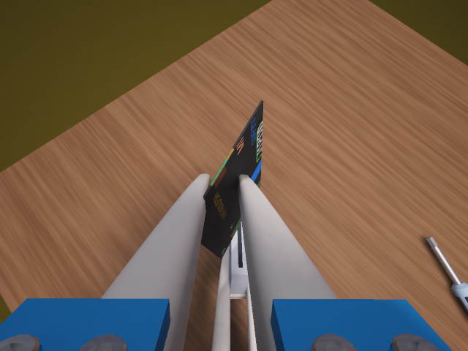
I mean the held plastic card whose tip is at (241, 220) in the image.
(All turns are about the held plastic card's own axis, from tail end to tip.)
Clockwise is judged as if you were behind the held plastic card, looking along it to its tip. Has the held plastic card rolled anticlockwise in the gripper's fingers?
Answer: no
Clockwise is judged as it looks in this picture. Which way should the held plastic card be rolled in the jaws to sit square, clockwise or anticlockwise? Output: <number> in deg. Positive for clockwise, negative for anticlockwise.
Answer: -28
